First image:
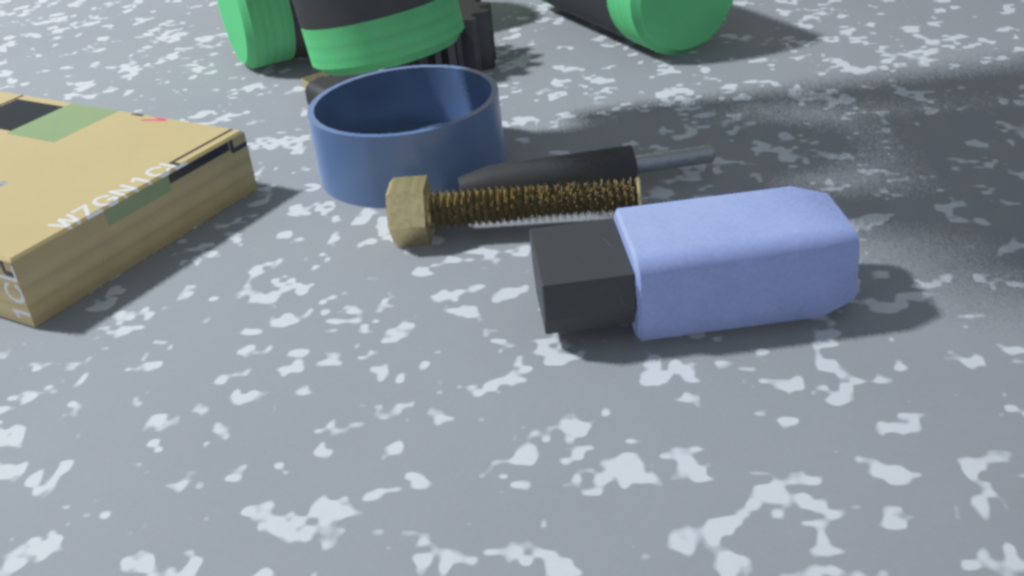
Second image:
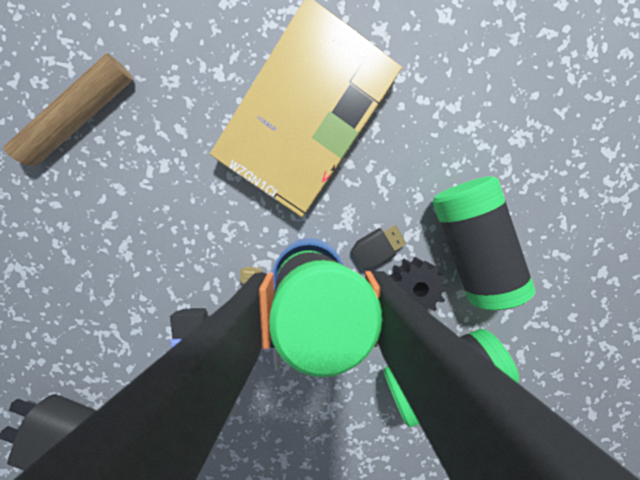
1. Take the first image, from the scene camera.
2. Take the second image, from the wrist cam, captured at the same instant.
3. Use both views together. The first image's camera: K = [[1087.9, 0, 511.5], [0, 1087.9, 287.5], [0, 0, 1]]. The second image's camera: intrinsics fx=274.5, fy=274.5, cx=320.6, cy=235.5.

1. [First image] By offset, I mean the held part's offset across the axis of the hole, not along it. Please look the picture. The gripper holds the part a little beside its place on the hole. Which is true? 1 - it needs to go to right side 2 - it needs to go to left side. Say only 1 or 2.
1
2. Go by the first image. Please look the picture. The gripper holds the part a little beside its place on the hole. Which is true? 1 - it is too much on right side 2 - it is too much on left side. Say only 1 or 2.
2
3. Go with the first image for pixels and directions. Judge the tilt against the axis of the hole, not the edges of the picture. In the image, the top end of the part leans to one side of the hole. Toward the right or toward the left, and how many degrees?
Toward the left, 6°
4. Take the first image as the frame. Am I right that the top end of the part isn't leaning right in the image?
Yes
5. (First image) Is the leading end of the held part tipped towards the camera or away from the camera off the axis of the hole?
Towards
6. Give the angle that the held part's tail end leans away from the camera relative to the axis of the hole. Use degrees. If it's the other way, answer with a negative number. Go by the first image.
8
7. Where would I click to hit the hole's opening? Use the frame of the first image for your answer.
(402, 98)
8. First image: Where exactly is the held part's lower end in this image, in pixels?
(390, 53)
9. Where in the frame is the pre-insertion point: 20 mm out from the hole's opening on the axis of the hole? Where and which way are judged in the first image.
(389, 12)
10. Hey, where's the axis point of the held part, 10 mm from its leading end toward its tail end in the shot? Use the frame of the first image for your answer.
(378, 9)
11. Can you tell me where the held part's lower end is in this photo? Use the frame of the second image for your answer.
(308, 282)
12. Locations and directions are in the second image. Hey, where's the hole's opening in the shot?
(308, 278)
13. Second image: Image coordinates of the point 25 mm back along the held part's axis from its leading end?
(312, 291)
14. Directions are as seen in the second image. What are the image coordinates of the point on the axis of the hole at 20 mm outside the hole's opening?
(307, 289)
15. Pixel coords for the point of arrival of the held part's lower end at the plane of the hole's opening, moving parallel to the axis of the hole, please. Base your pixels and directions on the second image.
(308, 276)
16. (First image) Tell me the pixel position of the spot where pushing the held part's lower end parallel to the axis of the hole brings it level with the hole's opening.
(397, 98)
